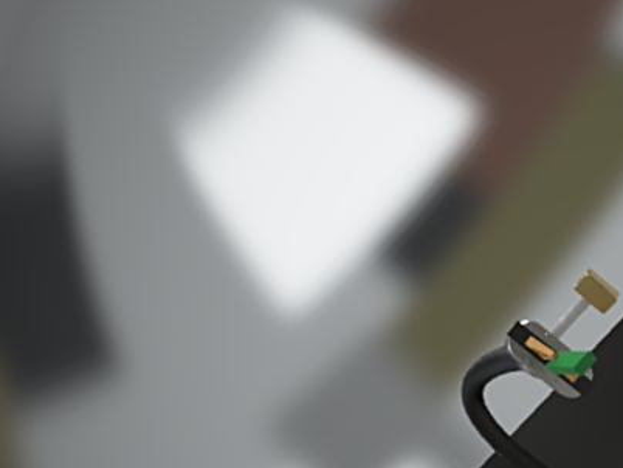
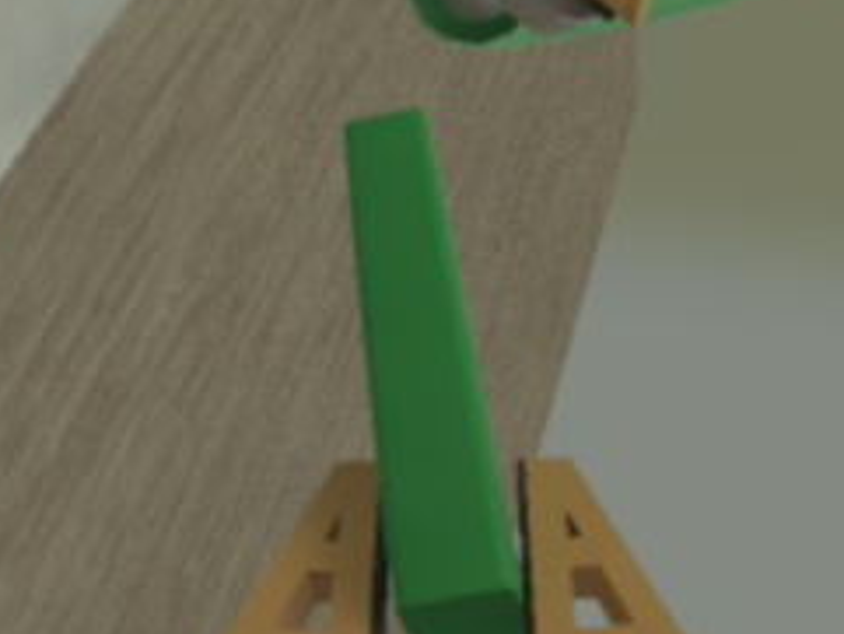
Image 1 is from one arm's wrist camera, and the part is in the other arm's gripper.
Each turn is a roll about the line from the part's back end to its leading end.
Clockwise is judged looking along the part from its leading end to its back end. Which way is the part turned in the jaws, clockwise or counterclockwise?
Clockwise
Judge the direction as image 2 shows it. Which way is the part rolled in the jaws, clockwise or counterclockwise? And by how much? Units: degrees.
Counterclockwise, 7 degrees
